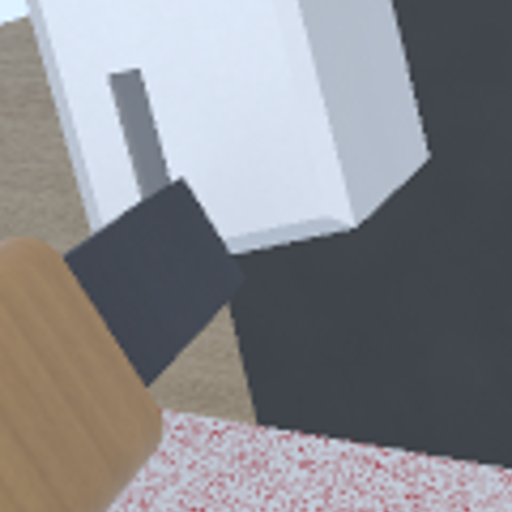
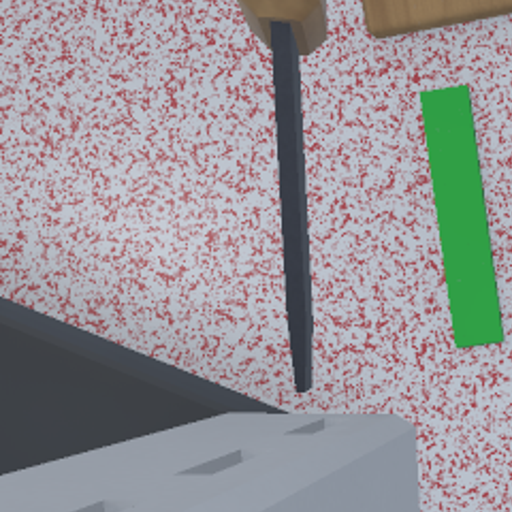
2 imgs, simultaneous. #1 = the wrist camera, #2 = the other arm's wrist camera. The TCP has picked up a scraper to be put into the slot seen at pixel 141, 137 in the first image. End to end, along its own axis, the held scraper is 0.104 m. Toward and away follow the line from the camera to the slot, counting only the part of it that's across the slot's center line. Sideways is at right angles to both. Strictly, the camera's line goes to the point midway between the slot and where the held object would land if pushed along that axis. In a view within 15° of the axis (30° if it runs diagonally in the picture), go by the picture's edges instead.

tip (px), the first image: [210, 229]
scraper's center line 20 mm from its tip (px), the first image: [144, 287]
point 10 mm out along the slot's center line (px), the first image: [104, 152]
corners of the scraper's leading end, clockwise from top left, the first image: [173, 181], [183, 176], [245, 277], [236, 282]
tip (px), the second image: [304, 389]
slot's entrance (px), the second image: [318, 425]
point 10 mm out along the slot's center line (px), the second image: [311, 329]
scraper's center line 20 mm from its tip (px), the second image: [294, 208]
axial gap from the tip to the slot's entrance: 3 mm
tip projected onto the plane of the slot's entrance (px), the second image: [306, 414]
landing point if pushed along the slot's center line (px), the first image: [218, 224]
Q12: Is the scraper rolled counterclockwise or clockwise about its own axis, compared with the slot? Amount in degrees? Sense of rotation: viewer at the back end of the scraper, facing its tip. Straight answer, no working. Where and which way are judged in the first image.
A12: 16 degrees counterclockwise
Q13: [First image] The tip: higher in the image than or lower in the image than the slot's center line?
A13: lower
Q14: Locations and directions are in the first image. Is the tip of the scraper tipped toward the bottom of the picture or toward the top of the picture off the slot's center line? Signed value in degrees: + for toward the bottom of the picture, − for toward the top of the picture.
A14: -2
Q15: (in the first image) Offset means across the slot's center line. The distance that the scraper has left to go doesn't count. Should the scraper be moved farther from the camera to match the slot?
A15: Yes
